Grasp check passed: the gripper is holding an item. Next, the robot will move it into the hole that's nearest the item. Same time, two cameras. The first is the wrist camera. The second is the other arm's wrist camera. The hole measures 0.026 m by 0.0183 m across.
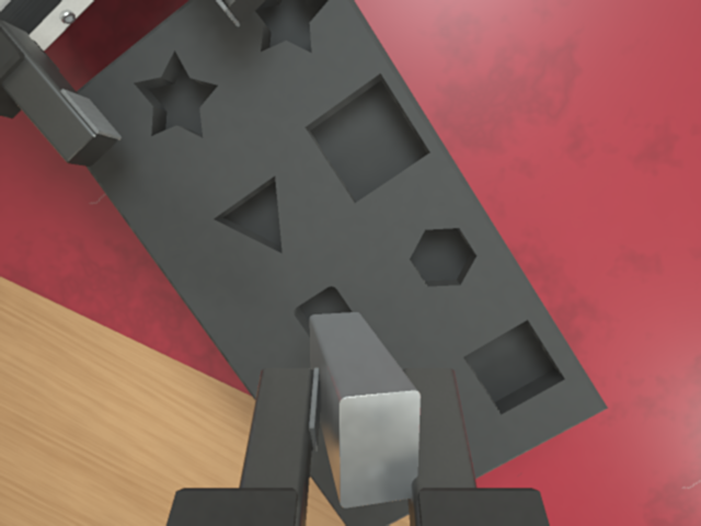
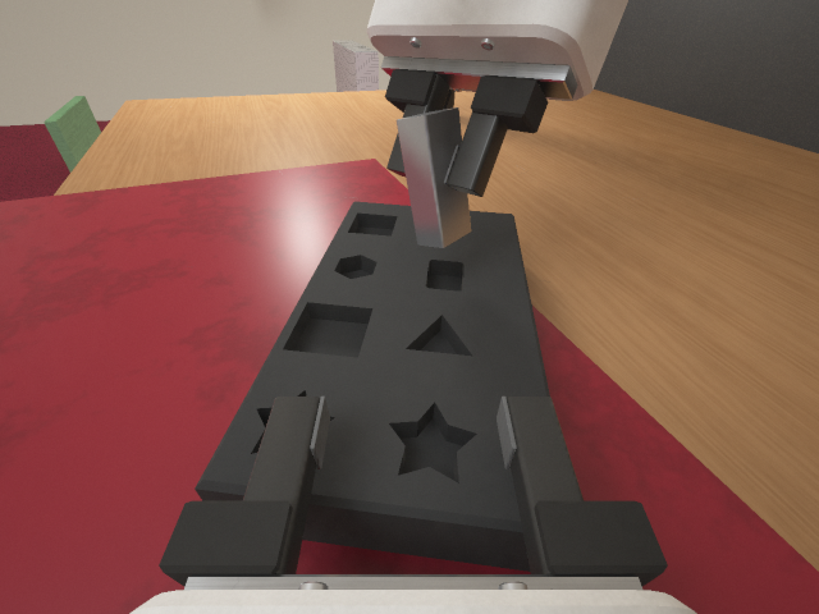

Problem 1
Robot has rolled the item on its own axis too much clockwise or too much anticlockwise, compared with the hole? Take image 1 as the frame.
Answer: clockwise

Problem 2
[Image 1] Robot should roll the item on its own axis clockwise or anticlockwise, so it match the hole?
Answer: anticlockwise

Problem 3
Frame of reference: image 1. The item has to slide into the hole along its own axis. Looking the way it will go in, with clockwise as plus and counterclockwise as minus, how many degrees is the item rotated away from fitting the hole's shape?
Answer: +34°

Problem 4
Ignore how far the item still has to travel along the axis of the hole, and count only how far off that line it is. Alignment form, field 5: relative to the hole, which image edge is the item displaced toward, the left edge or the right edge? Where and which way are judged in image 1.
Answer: Right edge

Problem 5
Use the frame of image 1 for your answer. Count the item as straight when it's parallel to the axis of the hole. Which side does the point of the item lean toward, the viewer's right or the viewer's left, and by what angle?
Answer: The viewer's left, 15°

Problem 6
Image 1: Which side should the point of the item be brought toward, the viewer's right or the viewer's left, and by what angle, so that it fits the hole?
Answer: The viewer's right, 15°
